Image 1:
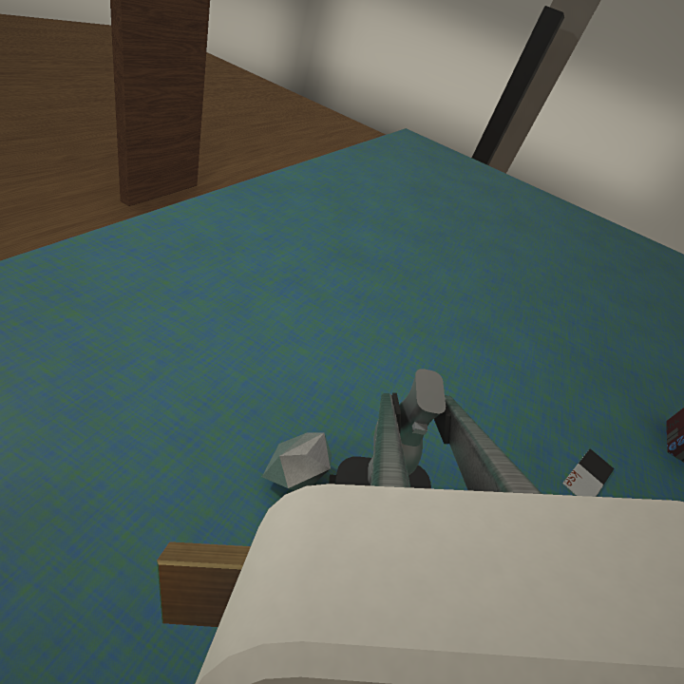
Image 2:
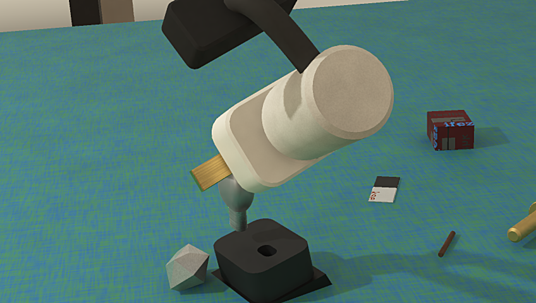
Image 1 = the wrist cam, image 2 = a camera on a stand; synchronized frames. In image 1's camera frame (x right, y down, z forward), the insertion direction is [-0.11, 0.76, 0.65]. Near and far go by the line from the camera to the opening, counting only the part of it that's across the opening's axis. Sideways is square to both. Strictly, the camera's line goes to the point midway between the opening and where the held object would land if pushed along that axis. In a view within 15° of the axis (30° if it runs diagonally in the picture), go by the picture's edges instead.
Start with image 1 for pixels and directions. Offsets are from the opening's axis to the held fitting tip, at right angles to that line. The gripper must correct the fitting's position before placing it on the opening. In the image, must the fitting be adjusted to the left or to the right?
To the right

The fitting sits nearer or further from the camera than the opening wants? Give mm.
Further, 22.2 mm.

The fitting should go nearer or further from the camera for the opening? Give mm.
Nearer, 22.2 mm.

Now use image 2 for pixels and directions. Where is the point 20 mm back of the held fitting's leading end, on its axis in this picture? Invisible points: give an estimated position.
(237, 202)

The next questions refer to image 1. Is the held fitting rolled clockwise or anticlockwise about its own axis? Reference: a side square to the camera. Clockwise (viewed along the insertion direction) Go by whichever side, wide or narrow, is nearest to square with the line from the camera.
anticlockwise

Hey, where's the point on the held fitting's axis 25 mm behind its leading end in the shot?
(391, 450)

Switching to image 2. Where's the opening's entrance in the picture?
(267, 250)

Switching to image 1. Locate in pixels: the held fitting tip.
(376, 474)

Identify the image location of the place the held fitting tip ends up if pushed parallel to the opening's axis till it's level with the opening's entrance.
(372, 487)

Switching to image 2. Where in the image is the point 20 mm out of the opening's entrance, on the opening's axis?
(261, 226)

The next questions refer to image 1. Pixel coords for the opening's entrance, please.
(384, 536)

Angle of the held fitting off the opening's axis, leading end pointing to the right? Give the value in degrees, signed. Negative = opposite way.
-8

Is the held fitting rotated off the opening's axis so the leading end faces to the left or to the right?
left

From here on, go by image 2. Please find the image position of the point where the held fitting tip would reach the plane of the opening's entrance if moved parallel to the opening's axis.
(242, 241)

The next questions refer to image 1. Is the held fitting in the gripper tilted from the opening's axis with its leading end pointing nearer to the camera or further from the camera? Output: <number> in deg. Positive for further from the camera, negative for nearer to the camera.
4

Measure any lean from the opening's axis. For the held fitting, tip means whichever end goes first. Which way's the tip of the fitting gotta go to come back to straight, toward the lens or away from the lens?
Toward

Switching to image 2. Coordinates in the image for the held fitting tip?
(238, 226)

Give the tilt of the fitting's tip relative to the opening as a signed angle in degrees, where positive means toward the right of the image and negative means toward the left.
-9°

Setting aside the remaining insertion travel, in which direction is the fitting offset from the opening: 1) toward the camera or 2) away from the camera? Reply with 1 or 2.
2

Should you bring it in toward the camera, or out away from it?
In toward the camera
